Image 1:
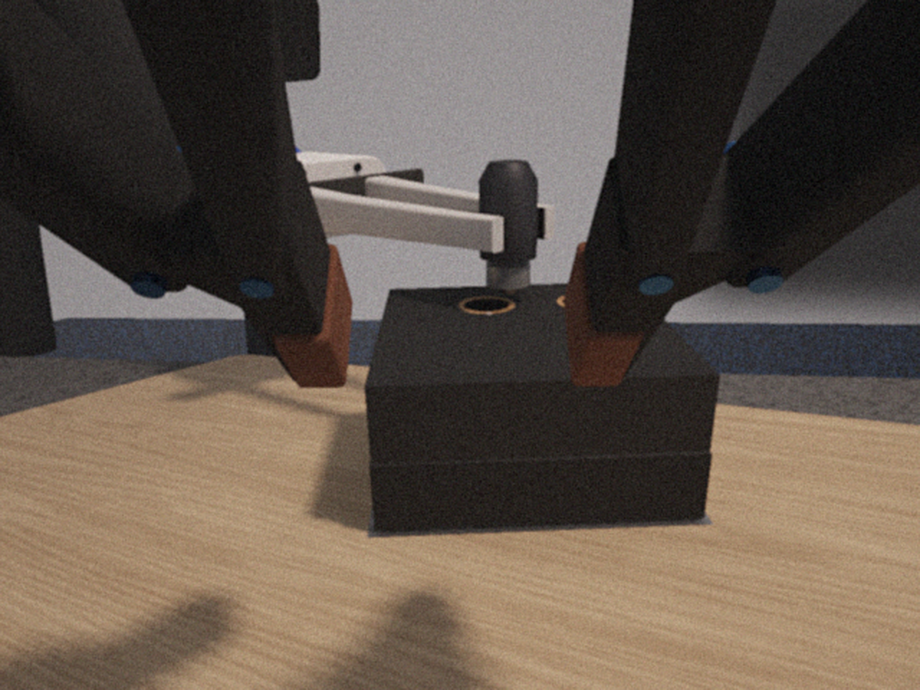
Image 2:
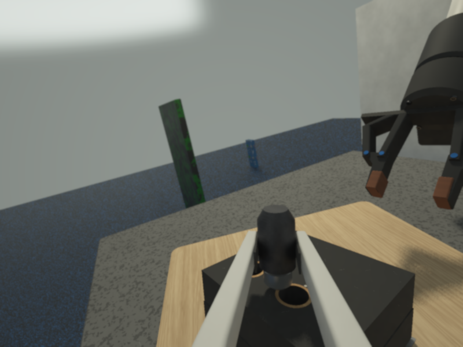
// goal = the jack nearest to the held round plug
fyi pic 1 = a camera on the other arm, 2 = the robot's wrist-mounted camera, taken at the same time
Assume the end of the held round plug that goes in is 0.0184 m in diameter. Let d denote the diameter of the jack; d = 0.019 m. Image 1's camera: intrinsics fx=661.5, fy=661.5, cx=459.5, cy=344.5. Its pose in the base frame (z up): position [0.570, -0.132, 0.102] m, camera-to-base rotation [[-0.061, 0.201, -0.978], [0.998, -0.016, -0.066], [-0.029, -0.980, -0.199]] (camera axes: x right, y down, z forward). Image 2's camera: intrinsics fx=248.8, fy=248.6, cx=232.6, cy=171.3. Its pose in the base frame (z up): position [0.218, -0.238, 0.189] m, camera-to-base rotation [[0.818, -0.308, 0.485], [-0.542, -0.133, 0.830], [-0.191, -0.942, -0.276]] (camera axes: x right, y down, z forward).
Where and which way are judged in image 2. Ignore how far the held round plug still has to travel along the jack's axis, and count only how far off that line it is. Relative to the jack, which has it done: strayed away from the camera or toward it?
away
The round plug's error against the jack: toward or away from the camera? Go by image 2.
Away
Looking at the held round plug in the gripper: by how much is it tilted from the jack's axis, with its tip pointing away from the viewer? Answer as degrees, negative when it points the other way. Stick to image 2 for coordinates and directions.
0
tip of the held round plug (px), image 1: (508, 289)
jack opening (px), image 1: (486, 304)
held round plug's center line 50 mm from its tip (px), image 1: (508, 164)
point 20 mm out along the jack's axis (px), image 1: (486, 256)
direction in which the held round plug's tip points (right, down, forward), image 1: [0.02, 0.93, 0.36]
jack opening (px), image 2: (293, 294)
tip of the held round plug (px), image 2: (277, 283)
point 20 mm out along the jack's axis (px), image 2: (292, 266)
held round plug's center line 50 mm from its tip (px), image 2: (275, 210)
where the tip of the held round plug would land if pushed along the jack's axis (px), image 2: (278, 290)
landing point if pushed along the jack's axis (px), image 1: (508, 301)
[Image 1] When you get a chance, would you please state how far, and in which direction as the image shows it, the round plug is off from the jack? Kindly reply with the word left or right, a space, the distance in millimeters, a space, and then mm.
right 8.8 mm
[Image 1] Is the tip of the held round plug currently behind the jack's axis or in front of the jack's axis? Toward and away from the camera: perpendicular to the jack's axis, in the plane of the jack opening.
behind
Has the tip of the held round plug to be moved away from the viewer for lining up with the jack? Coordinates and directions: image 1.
no
